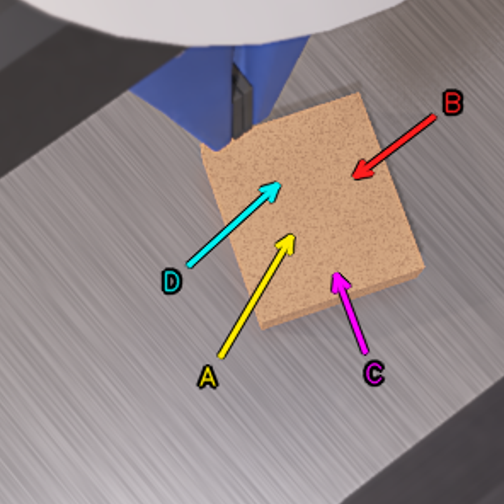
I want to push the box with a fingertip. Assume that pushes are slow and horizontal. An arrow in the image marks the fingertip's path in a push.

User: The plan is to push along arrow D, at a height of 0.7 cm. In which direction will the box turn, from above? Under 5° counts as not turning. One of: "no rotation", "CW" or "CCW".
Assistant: CW
